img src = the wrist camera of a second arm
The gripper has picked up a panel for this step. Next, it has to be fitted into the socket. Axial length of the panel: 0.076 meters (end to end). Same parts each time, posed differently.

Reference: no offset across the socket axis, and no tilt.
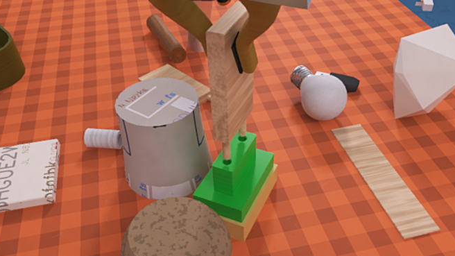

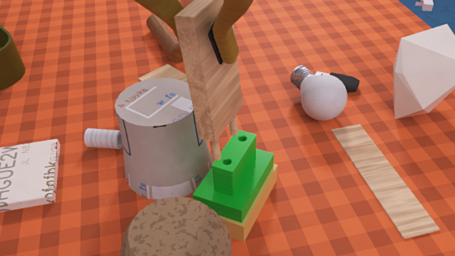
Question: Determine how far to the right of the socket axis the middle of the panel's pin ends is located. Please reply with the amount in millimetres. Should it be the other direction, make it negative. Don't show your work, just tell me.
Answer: -4.8

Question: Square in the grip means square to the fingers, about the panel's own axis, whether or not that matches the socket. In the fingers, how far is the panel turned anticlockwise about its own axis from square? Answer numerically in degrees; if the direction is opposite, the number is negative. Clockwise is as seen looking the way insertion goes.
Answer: 0

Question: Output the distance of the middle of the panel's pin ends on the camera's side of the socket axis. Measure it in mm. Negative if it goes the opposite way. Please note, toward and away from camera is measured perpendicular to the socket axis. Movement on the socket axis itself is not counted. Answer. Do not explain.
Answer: 12.9
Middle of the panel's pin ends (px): (226, 145)
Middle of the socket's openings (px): (234, 149)
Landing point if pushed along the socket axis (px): (227, 165)

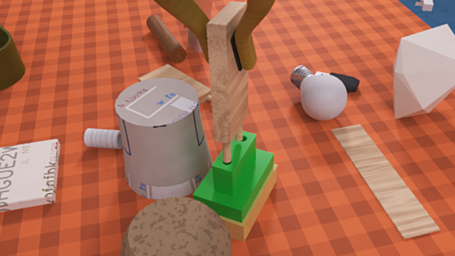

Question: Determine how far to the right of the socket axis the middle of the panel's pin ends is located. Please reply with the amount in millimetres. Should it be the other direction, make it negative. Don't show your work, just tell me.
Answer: -1.0

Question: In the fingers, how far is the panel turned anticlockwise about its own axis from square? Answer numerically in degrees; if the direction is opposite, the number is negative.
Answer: 7

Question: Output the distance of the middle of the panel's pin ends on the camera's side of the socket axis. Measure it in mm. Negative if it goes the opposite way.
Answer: 3.9
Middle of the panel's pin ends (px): (233, 150)
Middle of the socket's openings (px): (234, 149)
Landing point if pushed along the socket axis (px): (233, 154)

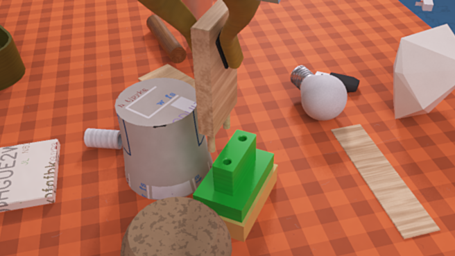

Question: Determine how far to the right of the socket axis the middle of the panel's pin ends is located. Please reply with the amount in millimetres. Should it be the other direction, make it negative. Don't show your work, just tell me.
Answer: -8.8

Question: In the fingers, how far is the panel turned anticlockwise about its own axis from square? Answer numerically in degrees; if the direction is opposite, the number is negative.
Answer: 4

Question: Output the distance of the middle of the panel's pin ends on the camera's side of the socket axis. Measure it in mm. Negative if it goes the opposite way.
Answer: -6.9
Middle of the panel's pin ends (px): (219, 139)
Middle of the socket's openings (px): (234, 149)
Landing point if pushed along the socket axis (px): (219, 142)

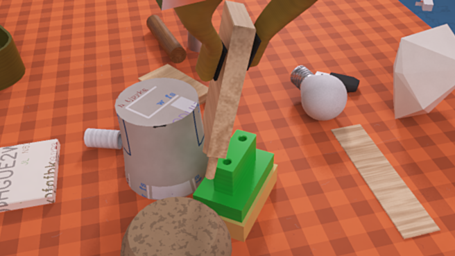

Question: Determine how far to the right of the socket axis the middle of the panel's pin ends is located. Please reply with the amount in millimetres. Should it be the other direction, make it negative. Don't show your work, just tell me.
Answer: -15.2

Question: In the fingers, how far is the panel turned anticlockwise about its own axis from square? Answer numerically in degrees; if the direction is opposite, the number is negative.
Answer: -26

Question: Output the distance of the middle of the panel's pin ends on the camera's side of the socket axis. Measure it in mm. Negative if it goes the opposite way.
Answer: 25.9
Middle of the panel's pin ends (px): (207, 164)
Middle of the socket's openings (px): (234, 149)
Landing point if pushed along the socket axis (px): (209, 183)

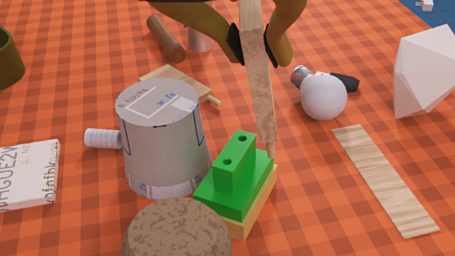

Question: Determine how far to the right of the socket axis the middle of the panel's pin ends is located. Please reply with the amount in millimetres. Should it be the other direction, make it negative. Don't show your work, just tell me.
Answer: 20.0

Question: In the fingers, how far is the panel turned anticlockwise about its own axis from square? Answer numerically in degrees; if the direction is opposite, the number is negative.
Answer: 24

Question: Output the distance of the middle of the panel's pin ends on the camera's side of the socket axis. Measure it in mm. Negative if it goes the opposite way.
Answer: 8.0
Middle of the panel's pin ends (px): (270, 141)
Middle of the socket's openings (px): (234, 149)
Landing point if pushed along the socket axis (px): (269, 159)

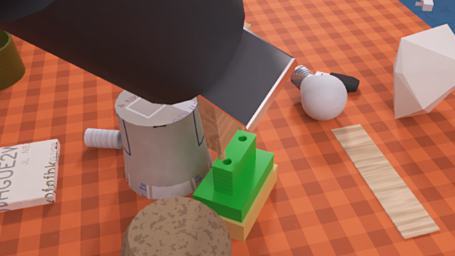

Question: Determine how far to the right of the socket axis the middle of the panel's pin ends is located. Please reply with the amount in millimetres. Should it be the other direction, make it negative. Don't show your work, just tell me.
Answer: -1.8

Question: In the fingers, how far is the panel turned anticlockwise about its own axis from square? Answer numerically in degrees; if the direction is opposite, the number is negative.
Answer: 11

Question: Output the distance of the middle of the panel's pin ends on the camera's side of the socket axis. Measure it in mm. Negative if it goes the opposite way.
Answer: 1.2
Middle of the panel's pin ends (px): (231, 142)
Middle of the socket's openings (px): (234, 149)
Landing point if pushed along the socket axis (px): (231, 150)

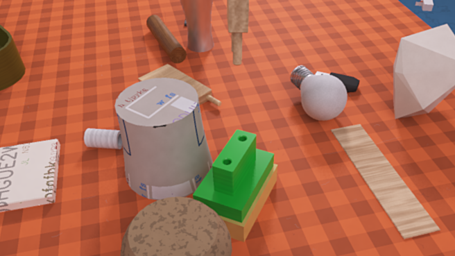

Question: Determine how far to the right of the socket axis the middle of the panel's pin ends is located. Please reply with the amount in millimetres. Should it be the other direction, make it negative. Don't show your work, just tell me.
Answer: 1.9

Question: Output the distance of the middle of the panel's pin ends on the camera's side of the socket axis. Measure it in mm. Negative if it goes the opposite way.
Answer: -6.9
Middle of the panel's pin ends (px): (236, 58)
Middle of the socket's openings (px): (234, 149)
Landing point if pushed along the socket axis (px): (238, 141)
